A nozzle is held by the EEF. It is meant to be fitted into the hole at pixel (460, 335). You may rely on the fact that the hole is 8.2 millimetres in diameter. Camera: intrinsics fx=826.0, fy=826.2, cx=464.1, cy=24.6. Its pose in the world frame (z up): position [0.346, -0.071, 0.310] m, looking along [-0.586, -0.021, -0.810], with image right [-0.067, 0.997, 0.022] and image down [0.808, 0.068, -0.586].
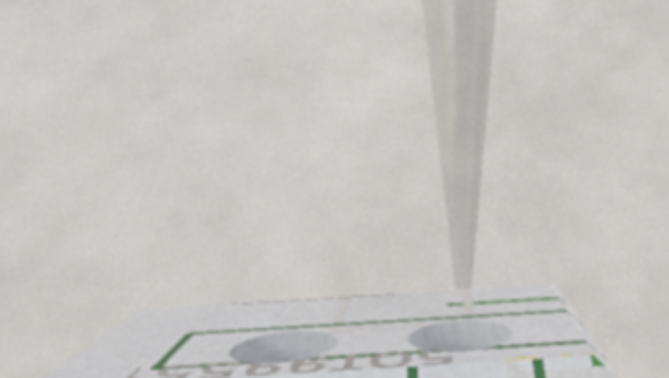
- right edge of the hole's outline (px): (513, 332)
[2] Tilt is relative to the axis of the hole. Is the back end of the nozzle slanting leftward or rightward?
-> It slants rightward.
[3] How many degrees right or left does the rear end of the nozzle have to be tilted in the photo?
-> 2° left.
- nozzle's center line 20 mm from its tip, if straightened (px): (452, 59)
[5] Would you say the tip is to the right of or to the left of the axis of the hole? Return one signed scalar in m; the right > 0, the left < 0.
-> 0.0004
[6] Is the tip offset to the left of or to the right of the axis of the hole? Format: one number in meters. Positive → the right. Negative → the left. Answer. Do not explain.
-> 0.0004
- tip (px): (463, 286)
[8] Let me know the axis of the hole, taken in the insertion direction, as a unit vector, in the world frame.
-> [0.85, 0.12, -0.52]
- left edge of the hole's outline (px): (407, 338)
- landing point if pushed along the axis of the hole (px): (464, 307)
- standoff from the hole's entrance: 0.0018 m
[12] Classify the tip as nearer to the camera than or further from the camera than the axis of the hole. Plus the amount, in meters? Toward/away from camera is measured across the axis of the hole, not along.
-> further, 0.0083 m
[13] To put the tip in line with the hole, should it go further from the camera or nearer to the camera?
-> nearer
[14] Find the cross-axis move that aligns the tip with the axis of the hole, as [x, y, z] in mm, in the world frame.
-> [4.3, -0.2, 7.1]
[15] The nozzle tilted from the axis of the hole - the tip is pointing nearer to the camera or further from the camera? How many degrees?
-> further, 8°
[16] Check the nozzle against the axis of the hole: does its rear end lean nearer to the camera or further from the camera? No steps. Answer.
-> nearer
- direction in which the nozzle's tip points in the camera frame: [0.01, 1.00, 0.06]
